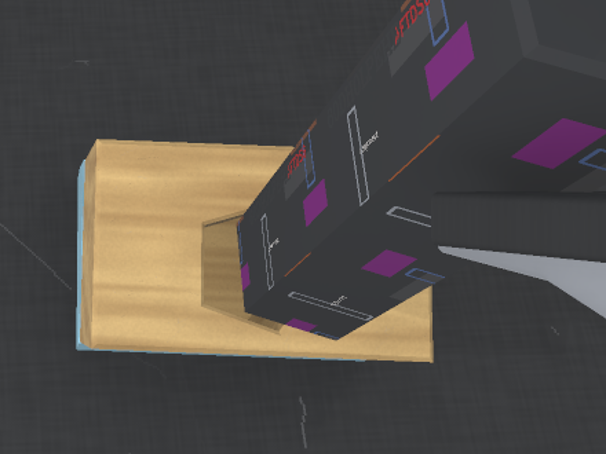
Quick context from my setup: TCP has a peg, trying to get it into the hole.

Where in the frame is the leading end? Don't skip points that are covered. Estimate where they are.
[301, 268]
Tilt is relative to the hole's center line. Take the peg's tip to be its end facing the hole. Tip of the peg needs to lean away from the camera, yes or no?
Yes
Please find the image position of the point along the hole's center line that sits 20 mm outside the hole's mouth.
[280, 263]
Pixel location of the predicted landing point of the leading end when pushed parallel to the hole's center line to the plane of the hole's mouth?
[259, 273]
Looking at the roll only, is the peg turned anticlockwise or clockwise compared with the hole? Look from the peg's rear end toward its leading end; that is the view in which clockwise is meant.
anticlockwise
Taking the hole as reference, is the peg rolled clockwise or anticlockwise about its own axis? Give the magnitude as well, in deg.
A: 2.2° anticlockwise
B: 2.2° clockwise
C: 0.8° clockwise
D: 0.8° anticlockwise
A
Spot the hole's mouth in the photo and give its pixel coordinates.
[259, 266]
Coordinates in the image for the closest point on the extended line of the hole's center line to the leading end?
[300, 260]
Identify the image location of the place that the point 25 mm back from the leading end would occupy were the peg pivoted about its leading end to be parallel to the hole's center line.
[338, 264]
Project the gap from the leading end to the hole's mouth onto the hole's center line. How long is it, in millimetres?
36.5 mm
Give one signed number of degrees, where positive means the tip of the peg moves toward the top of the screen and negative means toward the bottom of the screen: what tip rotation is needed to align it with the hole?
13.4
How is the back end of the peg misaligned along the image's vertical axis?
Tilted up
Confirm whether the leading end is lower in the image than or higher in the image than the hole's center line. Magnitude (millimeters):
lower, 1.9 mm
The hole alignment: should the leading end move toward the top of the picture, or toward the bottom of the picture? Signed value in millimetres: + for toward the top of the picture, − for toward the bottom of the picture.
1.9
